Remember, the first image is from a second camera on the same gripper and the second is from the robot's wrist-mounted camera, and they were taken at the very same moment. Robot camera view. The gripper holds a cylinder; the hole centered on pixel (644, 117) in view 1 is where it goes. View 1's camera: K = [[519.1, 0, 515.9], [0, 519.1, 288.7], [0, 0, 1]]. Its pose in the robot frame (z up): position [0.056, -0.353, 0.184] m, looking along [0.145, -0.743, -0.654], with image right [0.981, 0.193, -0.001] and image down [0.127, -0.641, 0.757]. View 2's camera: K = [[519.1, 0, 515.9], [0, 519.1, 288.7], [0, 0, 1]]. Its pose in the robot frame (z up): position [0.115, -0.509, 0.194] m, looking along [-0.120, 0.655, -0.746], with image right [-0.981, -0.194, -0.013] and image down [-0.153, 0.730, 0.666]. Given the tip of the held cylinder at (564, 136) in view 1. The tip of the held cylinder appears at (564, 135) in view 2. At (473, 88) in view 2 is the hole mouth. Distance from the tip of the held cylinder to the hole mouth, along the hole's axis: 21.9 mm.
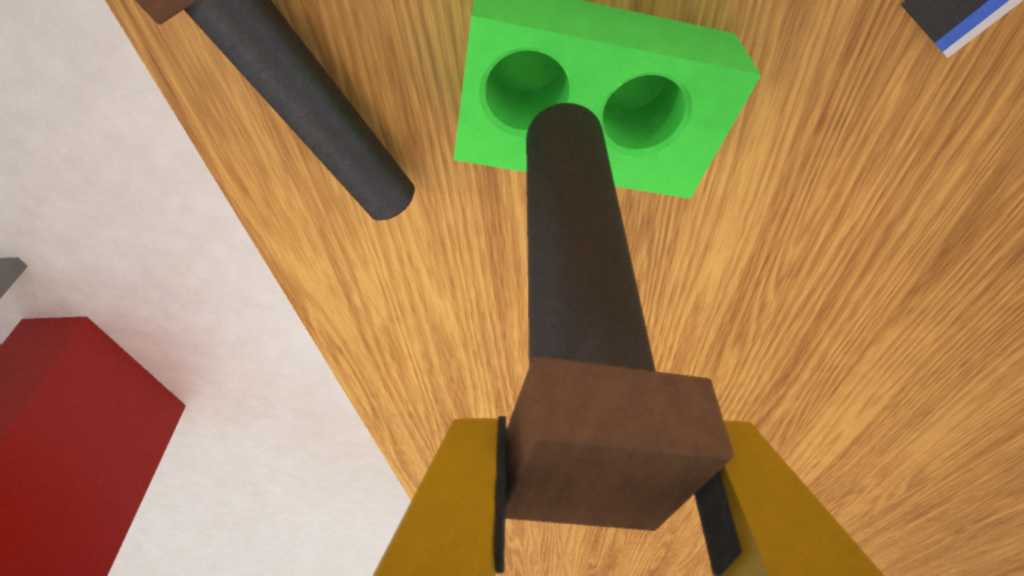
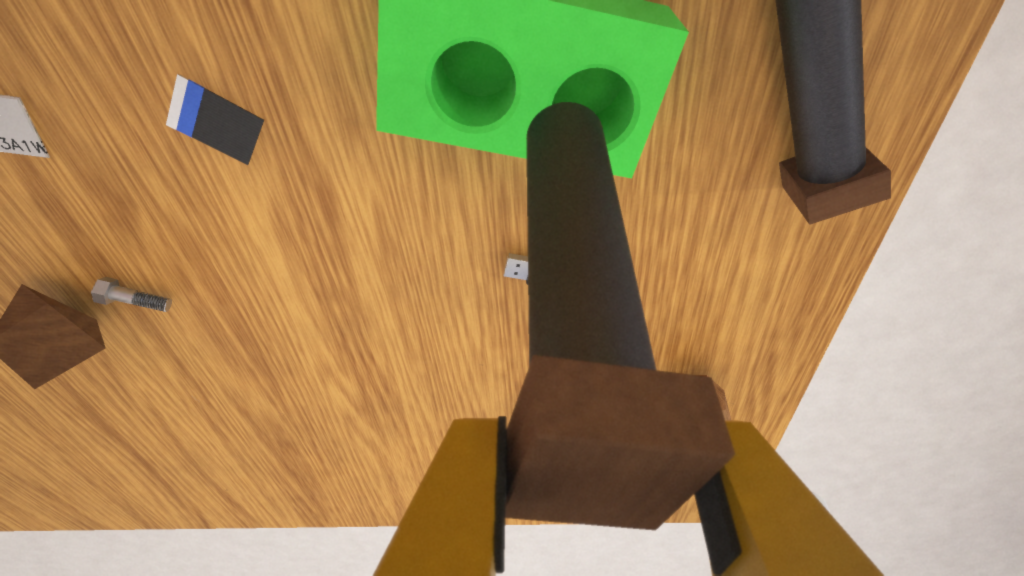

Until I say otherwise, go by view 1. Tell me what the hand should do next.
Swing the cylinder's back end 4° away from the camera, pivoting on its tip. Shift the cylinder 26.6 mm right and 15.0 mm away from the camera. Then slide it straight in.
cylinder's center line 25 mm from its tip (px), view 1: (569, 181)
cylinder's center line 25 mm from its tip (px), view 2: (569, 180)
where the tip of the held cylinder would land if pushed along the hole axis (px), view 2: (560, 107)
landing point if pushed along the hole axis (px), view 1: (560, 100)

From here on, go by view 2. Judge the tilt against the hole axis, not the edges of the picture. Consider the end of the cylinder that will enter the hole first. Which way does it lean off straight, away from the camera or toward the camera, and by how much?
Toward the camera, 4°

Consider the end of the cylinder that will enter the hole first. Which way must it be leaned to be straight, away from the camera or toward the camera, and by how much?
Away from the camera, 4°
